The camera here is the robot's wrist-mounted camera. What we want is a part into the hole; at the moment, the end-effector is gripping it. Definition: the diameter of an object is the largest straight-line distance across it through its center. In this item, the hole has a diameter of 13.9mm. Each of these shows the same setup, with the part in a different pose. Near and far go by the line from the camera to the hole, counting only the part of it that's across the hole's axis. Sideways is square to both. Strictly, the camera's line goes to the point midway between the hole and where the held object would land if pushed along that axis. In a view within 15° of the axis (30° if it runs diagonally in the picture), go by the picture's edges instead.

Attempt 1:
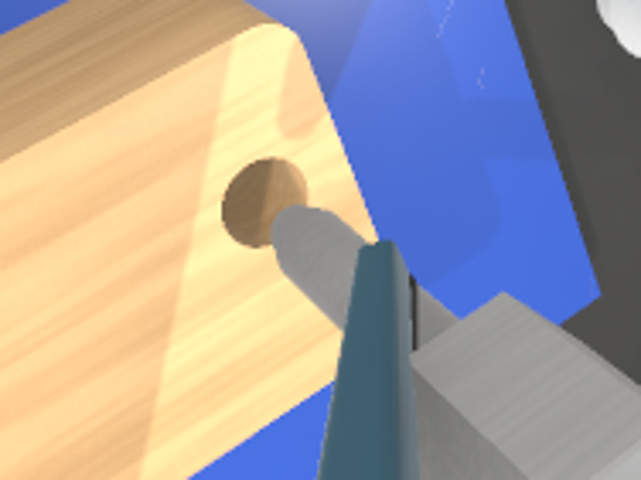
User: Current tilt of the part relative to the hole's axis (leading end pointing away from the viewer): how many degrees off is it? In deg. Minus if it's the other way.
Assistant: 0
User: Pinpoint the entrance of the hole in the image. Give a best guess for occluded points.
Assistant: (265, 202)
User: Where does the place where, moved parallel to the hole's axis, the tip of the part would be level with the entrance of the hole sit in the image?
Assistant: (265, 202)

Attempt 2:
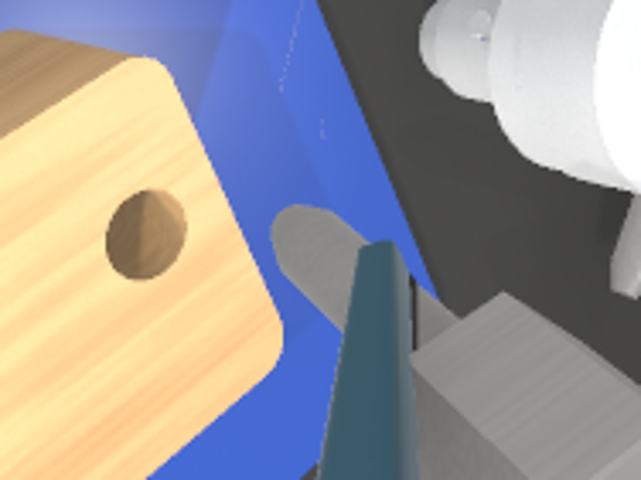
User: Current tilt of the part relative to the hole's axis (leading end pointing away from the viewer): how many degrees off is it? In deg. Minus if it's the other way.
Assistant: 5
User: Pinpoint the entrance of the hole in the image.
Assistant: (147, 234)
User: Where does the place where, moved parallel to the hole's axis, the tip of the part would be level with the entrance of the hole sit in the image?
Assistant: (195, 193)

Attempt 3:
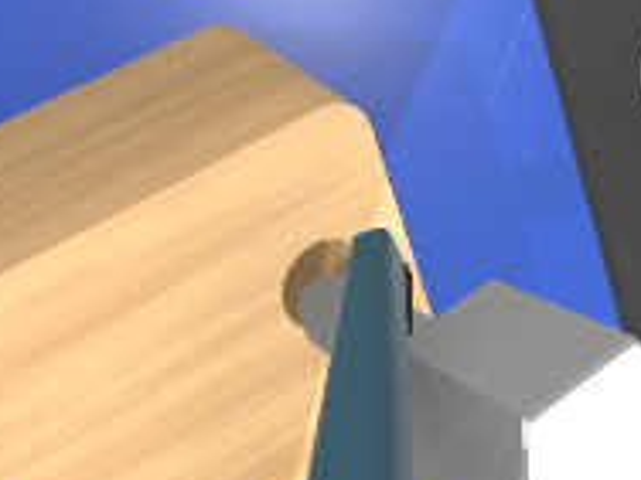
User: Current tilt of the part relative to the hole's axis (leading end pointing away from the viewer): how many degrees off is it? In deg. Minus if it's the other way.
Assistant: 13
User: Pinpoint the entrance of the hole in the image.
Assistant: (326, 284)
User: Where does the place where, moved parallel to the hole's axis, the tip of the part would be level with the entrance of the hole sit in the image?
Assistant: (314, 297)

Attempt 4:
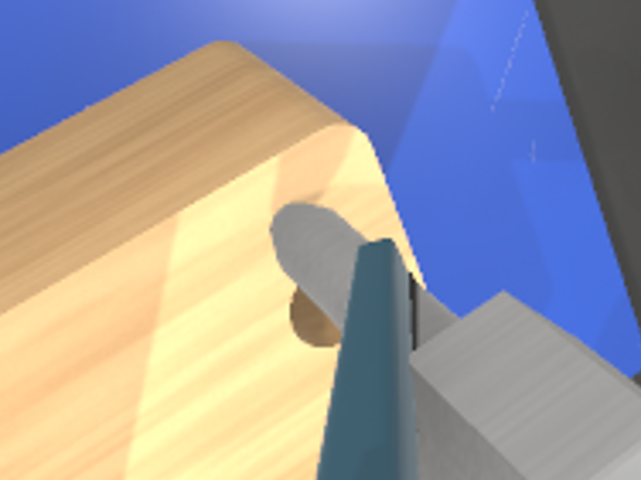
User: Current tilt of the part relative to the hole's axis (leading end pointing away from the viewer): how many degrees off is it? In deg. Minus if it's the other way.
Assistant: 0
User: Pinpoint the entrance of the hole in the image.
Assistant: (333, 302)
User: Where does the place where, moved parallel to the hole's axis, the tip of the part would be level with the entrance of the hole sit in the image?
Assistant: (287, 220)

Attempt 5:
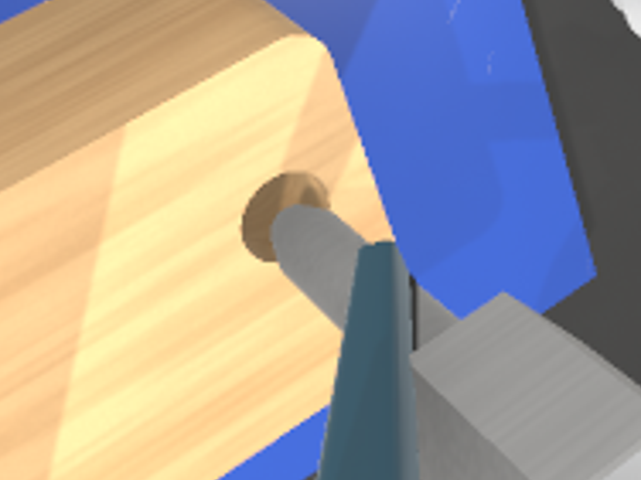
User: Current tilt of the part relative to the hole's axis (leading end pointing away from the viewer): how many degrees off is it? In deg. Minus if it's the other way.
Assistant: 5
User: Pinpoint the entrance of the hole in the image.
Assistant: (286, 217)
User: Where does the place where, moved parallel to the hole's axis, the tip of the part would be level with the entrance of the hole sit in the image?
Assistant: (290, 226)

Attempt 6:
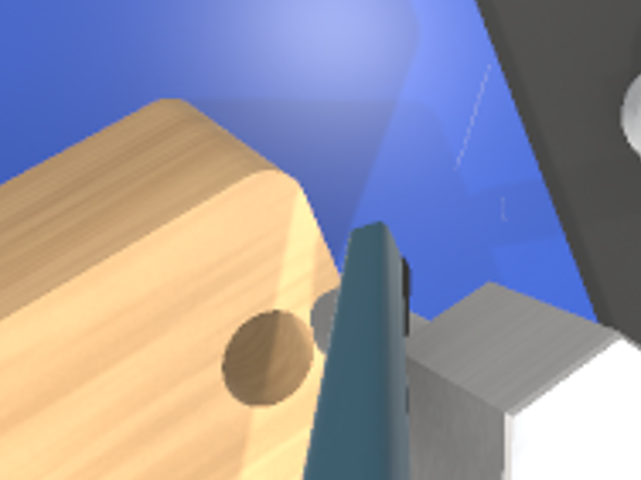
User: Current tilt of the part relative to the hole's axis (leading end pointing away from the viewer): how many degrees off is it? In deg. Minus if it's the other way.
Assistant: 11
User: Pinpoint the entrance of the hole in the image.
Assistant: (268, 358)
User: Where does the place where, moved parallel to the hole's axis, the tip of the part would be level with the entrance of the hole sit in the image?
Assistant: (330, 313)

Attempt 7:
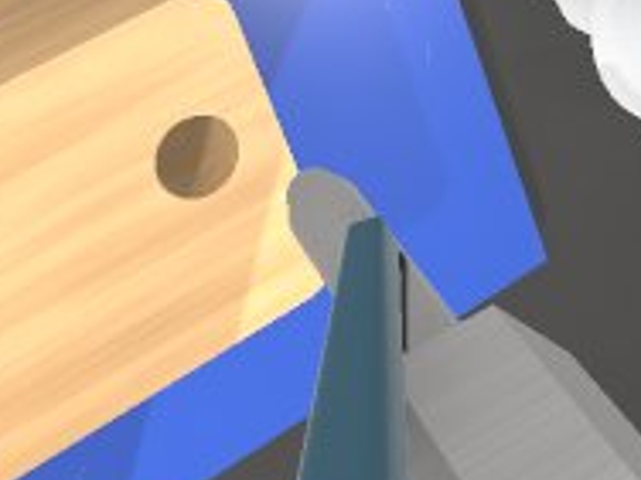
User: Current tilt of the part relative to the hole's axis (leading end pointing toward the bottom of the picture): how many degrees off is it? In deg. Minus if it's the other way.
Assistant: -6
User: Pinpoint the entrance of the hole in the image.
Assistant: (197, 157)
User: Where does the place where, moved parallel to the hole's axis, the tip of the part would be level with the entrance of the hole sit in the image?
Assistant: (239, 124)

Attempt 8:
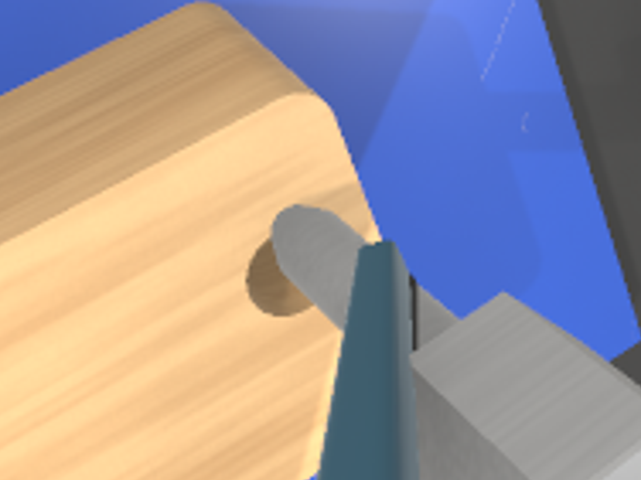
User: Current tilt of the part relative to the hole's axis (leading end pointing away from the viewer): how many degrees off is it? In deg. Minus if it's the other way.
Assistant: 0
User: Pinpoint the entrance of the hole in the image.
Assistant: (291, 271)
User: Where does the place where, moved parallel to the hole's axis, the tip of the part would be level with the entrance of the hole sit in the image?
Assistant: (285, 219)
